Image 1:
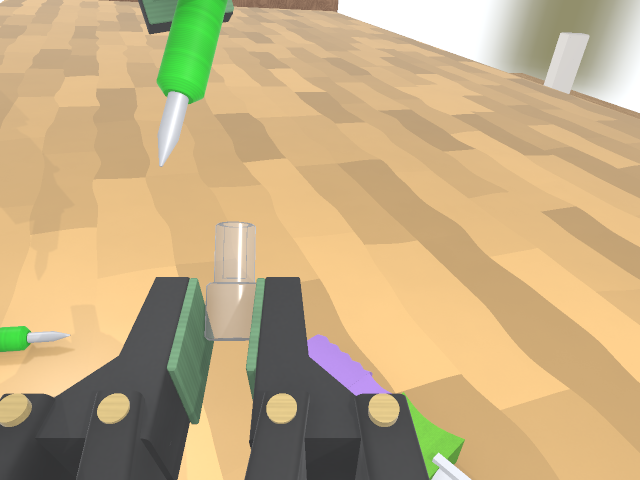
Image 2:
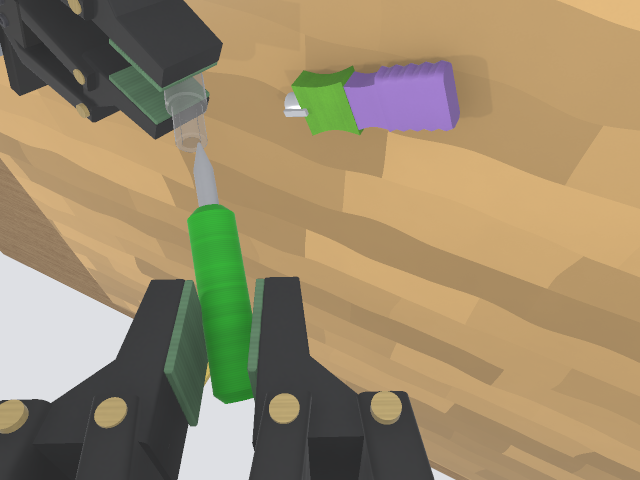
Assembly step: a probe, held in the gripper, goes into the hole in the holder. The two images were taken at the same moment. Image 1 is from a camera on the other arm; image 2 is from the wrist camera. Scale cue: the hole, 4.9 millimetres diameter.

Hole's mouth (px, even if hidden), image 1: [235, 224]
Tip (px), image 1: [160, 166]
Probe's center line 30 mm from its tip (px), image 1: [192, 41]
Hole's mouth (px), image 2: [191, 143]
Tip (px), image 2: [198, 143]
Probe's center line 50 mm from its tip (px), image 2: [234, 362]
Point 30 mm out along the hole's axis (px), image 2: [205, 242]
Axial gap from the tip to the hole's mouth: 12.3 mm
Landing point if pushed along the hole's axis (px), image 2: [193, 102]
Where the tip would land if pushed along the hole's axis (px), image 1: [158, 223]

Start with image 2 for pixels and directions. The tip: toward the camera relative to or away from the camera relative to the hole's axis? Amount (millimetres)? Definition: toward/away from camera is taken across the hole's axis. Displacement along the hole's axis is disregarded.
Toward, 16.0 mm

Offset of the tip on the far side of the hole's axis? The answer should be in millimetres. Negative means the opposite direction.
-16.0

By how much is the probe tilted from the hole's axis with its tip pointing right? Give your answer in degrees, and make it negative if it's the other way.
-1

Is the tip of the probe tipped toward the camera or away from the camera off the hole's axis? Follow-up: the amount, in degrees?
Toward, 11°

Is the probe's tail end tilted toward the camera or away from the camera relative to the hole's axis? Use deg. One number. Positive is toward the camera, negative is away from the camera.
-11
